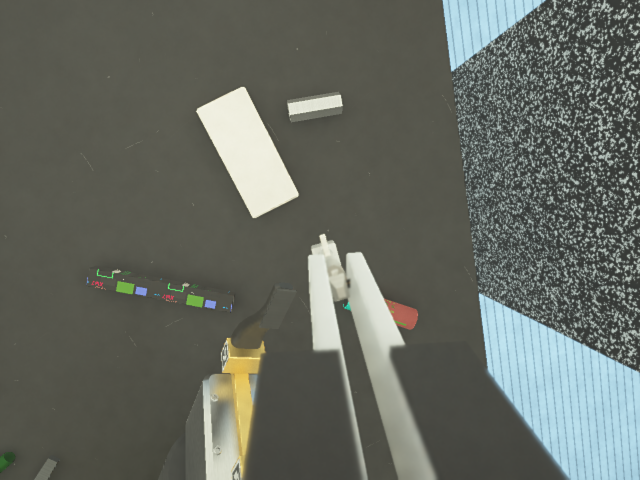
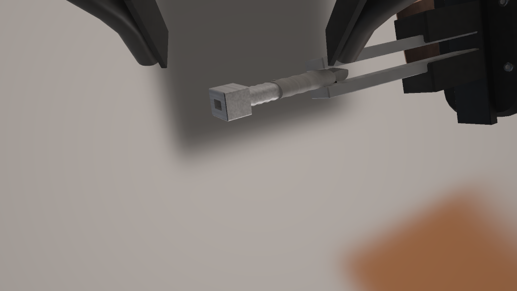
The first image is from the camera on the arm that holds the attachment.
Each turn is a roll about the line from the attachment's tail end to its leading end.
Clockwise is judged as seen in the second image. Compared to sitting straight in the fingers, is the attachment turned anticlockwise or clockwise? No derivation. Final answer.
Clockwise

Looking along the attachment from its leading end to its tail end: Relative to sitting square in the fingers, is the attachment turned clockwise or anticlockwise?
Clockwise

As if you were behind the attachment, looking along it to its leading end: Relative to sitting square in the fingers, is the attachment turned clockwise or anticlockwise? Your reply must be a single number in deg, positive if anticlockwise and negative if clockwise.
12.9
